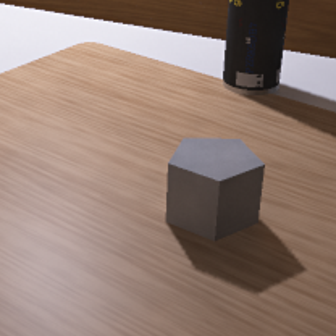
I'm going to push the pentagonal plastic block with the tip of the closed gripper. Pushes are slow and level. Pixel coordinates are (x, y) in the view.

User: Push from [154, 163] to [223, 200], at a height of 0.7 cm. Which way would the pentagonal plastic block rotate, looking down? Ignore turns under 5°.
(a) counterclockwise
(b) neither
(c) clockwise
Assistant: c
